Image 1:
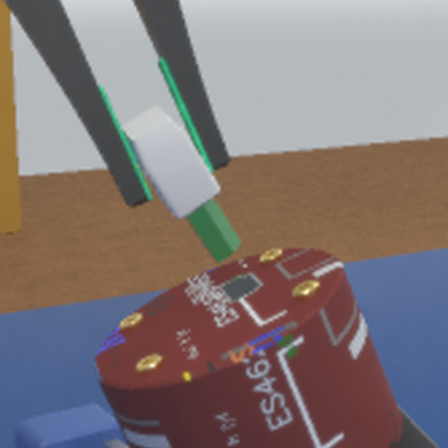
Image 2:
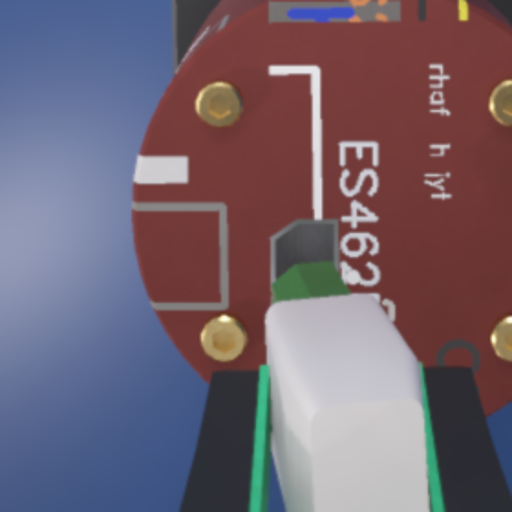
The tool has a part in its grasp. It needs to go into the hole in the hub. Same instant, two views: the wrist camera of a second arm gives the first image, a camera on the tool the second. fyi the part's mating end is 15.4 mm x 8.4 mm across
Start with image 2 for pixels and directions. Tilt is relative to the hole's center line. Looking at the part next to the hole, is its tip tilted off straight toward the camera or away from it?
Its tip is tilted off away from the camera.

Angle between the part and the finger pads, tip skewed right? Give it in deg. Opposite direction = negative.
-10
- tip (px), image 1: [223, 245]
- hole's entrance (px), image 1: [240, 287]
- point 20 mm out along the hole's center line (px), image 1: [213, 221]
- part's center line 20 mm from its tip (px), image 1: [186, 187]
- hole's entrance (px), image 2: [304, 276]
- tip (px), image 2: [303, 322]
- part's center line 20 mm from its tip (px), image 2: [330, 384]
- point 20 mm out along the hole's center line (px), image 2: [303, 350]
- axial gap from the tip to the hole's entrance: 12.8 mm
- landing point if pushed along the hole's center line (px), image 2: [304, 277]
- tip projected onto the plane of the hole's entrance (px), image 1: [240, 286]
